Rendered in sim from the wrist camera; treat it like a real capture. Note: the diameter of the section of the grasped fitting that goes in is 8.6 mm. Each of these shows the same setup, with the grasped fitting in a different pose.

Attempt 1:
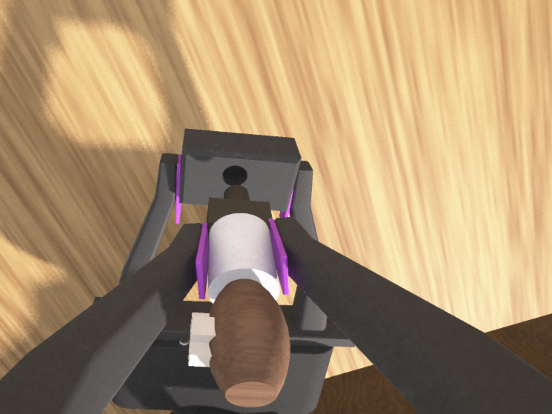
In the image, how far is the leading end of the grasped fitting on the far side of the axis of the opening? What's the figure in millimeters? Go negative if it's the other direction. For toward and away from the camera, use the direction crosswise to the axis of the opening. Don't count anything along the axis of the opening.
0
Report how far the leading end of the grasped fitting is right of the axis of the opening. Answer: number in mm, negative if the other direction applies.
0
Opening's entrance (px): x=234, y=176
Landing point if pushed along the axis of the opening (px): x=234, y=176

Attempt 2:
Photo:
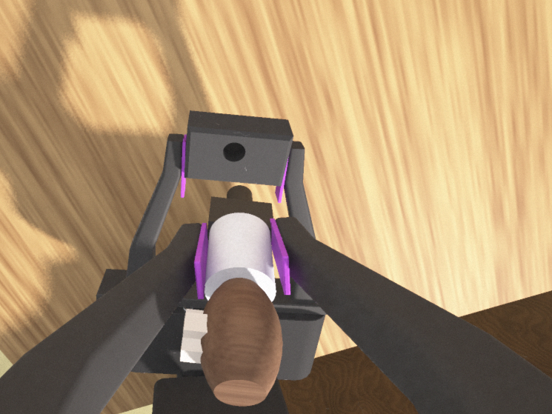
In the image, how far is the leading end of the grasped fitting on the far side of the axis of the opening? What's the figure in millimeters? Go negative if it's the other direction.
-1
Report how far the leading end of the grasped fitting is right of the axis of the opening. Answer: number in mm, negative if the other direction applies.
1
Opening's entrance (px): x=234, y=152
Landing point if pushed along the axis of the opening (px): x=236, y=149

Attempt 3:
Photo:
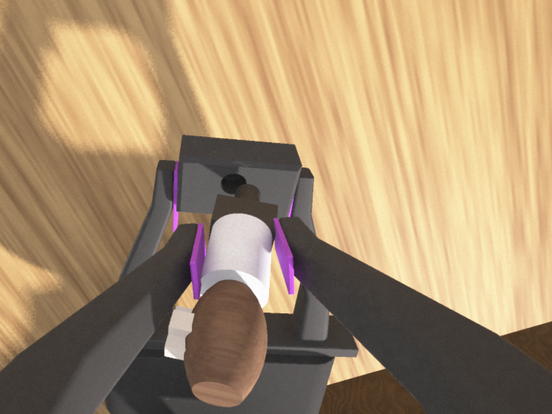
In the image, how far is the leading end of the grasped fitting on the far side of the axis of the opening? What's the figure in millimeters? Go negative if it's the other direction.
0
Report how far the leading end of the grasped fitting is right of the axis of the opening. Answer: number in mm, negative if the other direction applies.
5
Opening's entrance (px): x=233, y=184
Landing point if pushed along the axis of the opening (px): x=246, y=182

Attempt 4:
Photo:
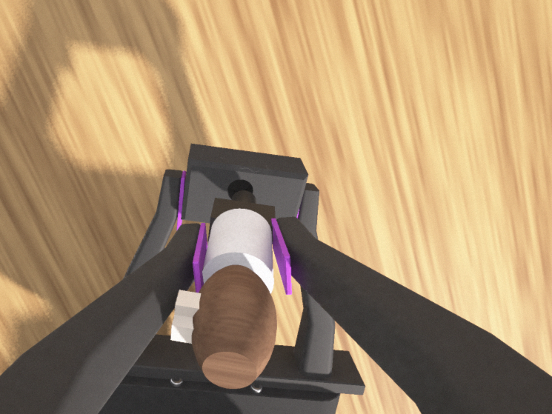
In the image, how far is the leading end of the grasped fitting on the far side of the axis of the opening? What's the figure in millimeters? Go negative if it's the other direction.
1
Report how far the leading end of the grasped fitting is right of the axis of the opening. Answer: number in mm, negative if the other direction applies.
1
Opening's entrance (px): x=240, y=190
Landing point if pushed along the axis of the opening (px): x=243, y=193

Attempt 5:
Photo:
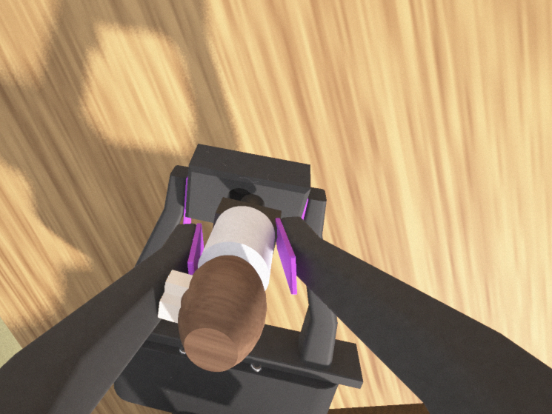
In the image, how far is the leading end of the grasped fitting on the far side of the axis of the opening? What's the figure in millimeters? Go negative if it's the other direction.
-1
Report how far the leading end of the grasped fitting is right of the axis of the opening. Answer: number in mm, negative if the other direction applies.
5
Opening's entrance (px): x=240, y=198
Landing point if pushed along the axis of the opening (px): x=253, y=198

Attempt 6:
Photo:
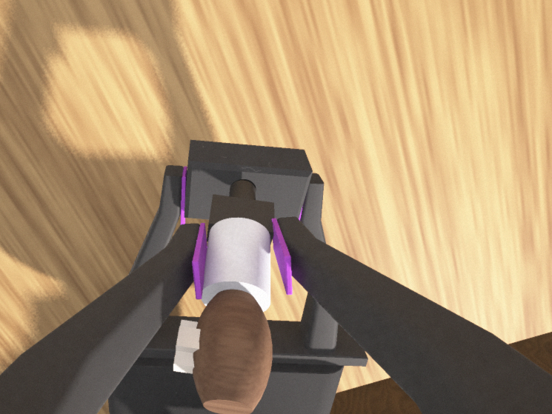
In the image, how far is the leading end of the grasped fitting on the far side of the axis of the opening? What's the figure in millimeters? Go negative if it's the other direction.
-3
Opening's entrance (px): x=242, y=189
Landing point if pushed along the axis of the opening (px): x=242, y=182

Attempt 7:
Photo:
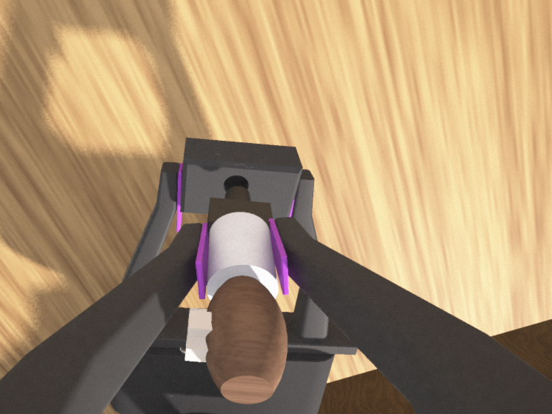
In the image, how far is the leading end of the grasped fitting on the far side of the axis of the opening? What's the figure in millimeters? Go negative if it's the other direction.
-2
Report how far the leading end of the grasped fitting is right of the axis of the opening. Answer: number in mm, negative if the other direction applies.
0
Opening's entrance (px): x=236, y=185
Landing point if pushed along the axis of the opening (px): x=236, y=181

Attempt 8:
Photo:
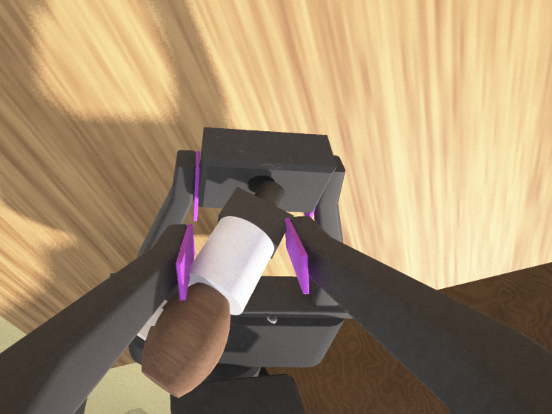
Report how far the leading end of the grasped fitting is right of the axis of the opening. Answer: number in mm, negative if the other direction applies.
4
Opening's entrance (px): x=261, y=184
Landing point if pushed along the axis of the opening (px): x=272, y=184
